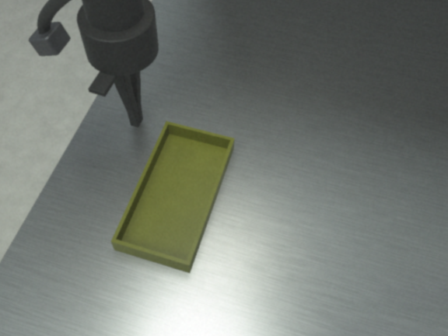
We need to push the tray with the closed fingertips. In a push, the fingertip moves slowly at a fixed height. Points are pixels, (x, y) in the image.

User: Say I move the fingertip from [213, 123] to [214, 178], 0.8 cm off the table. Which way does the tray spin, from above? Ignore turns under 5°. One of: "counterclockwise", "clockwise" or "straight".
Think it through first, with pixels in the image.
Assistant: In the image, it goes mostly down.
The center of mass is at [177, 193].
The push's line passes right of the center of mass.
Pushing down, right of the center of mass, turns it clockwise.
Answer: clockwise
